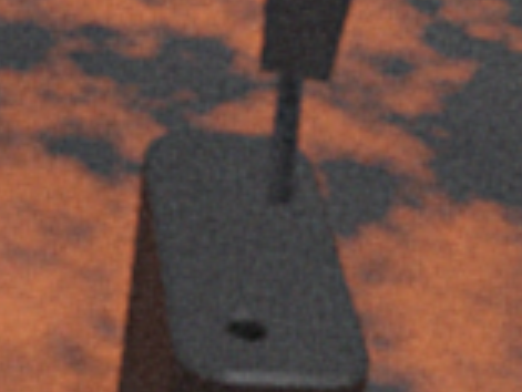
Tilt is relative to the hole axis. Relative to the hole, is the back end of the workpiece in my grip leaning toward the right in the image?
No
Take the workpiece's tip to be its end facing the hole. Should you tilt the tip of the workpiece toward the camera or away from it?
toward
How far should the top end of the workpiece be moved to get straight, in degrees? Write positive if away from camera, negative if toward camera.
+5°
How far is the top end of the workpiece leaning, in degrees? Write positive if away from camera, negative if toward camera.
-5°
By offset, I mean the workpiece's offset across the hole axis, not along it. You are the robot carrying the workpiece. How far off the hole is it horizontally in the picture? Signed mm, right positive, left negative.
+1.3 mm
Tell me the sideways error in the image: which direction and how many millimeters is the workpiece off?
Right, 1.3 mm
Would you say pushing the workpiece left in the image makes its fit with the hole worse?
No
